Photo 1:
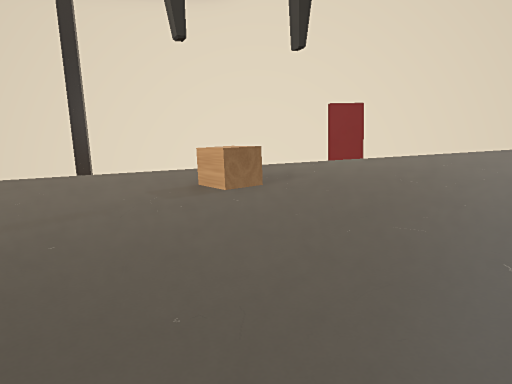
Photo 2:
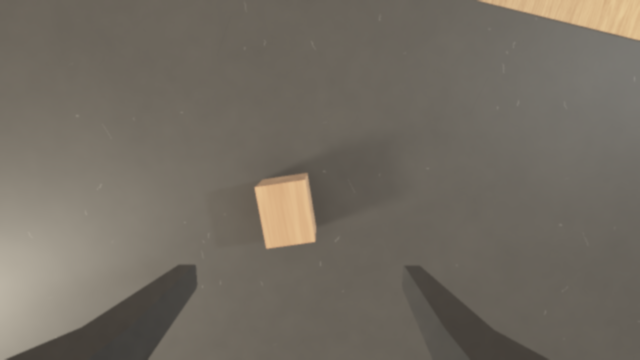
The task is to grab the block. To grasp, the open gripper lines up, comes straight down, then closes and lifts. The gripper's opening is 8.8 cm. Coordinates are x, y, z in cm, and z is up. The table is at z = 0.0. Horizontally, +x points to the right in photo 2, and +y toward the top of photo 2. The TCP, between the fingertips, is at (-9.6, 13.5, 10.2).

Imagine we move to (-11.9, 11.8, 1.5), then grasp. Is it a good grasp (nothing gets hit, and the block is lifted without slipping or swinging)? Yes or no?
Yes

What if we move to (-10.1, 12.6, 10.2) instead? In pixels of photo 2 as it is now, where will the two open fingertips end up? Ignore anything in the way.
(186, 293) and (389, 294)

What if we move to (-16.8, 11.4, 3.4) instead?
(127, 255) and (263, 256)

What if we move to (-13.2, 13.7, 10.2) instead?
(112, 269) and (317, 270)
